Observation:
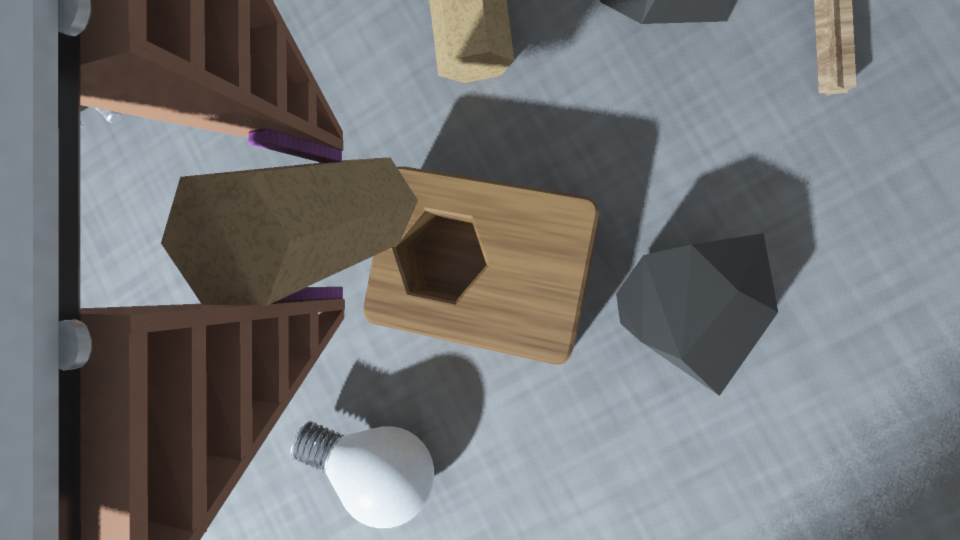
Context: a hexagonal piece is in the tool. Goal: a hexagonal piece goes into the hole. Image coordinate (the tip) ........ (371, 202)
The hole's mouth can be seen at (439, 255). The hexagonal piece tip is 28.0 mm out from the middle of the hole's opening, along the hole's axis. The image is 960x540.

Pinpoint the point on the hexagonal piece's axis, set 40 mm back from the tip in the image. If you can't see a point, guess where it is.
(263, 231)
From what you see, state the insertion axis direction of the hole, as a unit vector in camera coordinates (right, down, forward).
[0.20, 0.01, 0.98]
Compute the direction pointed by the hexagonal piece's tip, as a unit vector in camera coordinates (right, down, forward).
[0.26, -0.22, 0.94]
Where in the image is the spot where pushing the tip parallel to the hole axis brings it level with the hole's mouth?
(410, 215)
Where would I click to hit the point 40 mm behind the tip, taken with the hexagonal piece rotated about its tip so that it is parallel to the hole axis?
(276, 170)
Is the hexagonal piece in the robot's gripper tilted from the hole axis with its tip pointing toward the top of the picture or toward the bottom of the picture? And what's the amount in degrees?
up, 14 degrees
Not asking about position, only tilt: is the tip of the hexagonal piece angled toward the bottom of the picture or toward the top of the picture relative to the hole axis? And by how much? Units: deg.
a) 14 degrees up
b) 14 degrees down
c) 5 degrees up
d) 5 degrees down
a
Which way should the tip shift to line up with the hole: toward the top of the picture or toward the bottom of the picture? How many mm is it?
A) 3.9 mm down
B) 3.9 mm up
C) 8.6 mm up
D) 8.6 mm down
D
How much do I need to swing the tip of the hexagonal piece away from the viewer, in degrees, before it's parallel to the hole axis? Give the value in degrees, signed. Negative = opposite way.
1
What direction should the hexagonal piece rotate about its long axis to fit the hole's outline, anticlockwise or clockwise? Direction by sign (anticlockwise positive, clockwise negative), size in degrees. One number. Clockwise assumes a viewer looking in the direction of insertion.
-12
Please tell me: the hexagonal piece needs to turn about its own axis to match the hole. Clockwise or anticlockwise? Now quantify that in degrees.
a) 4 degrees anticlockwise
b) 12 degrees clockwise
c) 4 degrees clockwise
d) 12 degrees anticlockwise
b
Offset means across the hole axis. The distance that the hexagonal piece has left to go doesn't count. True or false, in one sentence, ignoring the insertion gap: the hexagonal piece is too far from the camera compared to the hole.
True, it is too far from the camera.
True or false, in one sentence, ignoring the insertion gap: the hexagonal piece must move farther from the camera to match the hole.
False, it must not move farther from the camera.
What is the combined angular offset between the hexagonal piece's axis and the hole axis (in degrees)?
14 degrees
